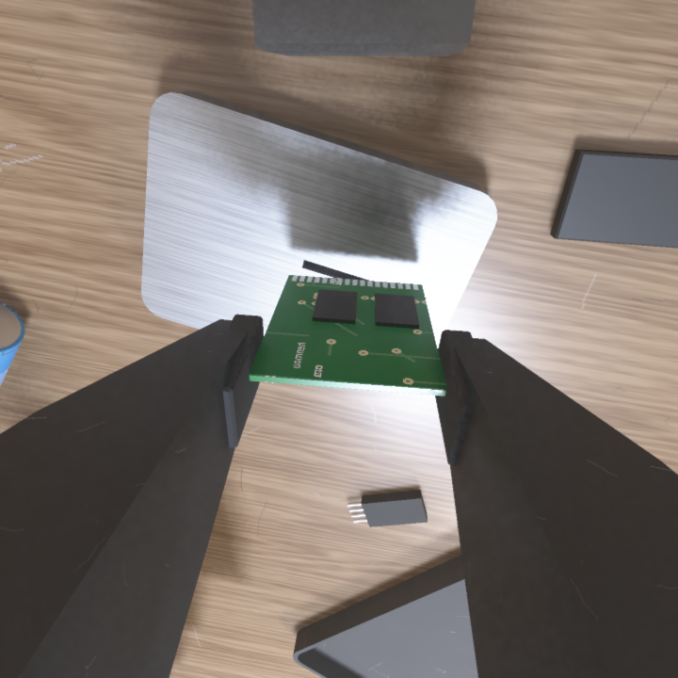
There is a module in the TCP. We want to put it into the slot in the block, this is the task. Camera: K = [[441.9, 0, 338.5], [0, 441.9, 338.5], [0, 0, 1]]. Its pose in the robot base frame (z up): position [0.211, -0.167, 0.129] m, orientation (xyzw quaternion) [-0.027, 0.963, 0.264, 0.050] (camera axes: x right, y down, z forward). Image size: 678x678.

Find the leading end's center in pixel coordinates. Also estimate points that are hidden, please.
x=355, y=281
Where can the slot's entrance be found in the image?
x=364, y=282
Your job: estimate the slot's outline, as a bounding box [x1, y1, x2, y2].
[301, 259, 426, 305]
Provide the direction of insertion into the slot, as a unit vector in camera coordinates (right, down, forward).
[0.11, -0.51, 0.86]
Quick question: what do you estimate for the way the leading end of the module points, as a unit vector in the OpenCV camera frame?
[0.06, -0.52, 0.85]
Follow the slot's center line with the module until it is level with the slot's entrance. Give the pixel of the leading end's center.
x=357, y=271
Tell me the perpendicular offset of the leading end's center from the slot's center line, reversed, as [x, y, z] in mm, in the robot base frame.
[-2.2, 3.4, 0.0]
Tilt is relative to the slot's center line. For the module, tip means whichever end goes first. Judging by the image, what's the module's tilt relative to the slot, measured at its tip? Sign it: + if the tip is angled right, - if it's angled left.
-3°
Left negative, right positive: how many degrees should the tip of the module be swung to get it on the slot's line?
3°
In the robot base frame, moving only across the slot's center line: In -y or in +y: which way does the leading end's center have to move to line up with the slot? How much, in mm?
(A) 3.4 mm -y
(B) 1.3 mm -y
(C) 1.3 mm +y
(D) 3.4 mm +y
D
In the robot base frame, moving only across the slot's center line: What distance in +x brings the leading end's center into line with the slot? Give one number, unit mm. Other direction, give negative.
-2.2
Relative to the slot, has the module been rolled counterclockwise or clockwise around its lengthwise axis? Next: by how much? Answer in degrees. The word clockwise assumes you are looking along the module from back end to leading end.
counterclockwise, 13 deg
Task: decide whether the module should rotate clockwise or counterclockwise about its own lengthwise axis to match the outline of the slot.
clockwise
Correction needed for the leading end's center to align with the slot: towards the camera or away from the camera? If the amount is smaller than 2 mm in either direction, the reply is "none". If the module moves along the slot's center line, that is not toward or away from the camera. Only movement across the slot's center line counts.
away
